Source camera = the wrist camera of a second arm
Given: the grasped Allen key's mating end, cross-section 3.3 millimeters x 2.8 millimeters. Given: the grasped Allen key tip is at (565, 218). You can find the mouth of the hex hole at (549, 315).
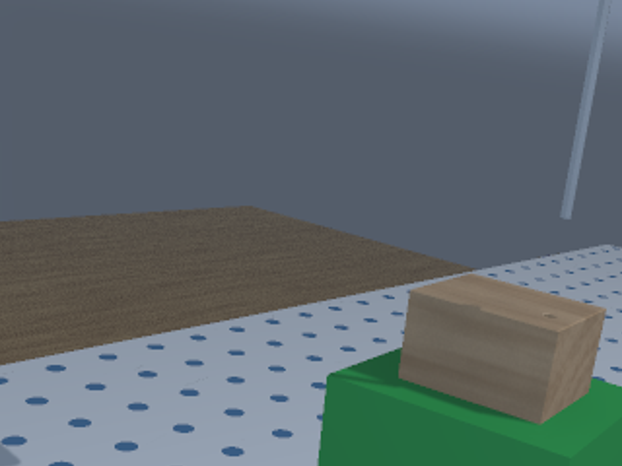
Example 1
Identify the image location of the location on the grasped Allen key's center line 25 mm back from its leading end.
(582, 124)

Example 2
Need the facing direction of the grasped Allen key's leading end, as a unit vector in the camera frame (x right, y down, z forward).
[-0.12, 0.91, 0.39]

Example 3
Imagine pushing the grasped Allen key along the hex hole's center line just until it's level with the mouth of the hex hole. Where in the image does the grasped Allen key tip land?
(545, 320)

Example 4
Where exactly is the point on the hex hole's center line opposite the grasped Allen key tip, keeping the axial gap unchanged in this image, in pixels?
(569, 216)

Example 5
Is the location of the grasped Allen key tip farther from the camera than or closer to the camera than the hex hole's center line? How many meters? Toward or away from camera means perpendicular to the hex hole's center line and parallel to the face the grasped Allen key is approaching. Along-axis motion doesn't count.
Unclear from this view: somewhere between 0.010 m closer and 0.000 m. A closer look or another angle would help.

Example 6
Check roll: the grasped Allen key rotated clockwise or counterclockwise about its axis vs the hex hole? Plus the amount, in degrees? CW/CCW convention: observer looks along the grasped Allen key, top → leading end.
Hard to tell from this view: somewhere between 66° clockwise and 10° counterclockwise. A closer look or another angle would help.
